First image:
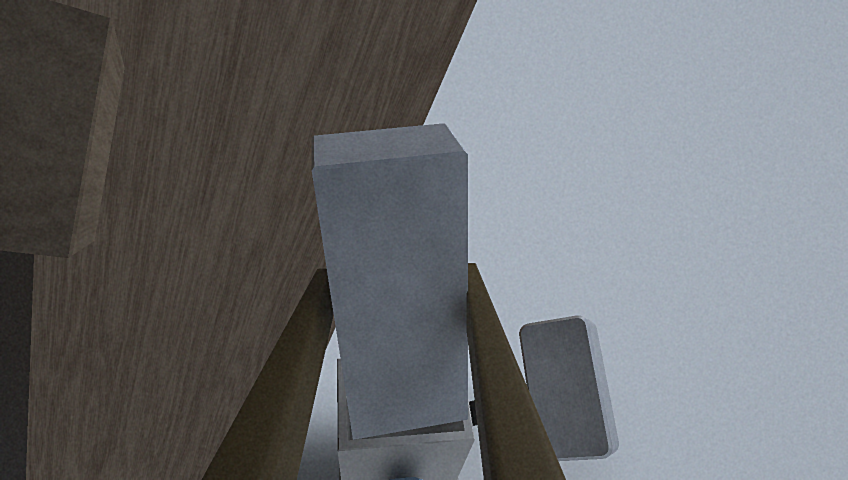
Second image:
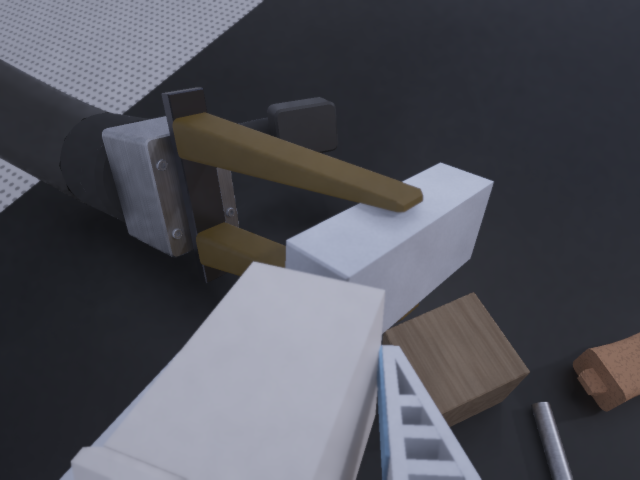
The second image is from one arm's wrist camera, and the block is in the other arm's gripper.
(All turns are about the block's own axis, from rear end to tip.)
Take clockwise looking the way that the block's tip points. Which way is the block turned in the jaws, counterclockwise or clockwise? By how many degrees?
10° counterclockwise
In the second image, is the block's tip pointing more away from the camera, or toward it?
Toward
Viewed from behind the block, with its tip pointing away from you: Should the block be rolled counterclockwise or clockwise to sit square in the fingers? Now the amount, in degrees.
10° clockwise
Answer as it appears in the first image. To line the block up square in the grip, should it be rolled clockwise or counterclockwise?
Clockwise
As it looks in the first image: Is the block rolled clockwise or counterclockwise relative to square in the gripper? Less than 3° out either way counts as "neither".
Counterclockwise
